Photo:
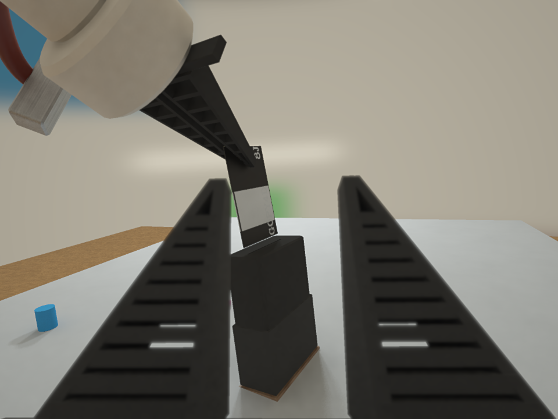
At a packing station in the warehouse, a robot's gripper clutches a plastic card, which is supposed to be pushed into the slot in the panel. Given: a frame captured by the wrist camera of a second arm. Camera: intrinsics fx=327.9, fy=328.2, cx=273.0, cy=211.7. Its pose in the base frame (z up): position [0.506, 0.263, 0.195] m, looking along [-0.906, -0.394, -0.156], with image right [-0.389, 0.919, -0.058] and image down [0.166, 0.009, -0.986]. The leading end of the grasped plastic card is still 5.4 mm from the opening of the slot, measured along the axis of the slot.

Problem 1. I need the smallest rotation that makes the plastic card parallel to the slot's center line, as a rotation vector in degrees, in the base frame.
[-5, 0, 0]

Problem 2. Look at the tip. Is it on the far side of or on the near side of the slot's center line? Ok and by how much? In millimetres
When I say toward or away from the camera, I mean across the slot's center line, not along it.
Unclear from this view: probably between 7.0 mm to the near side and 11.0 mm to the far side. I'd look again from closer, or from another side.

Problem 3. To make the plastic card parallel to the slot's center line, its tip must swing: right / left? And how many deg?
Left, 4°

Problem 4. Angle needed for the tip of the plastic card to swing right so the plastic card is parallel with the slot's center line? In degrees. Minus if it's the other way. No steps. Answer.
-4

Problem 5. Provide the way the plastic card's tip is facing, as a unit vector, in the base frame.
[0.02, 0.15, -0.99]

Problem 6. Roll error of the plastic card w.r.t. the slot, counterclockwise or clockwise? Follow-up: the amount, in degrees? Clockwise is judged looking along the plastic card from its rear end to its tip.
Clockwise, 1°

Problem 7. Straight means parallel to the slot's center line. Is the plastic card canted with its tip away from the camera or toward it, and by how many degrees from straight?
Tip toward the camera, 2°

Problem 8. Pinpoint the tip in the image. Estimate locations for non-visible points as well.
(261, 240)

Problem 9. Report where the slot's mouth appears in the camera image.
(265, 246)

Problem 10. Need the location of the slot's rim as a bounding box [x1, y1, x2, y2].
[247, 239, 281, 254]

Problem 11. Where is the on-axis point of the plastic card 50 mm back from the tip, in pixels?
(251, 186)

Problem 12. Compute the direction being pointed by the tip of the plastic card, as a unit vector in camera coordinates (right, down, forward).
[0.19, 0.98, 0.08]

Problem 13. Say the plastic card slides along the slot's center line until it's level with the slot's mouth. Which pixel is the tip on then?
(262, 246)

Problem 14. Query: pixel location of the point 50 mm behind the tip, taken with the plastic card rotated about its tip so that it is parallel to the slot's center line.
(255, 185)
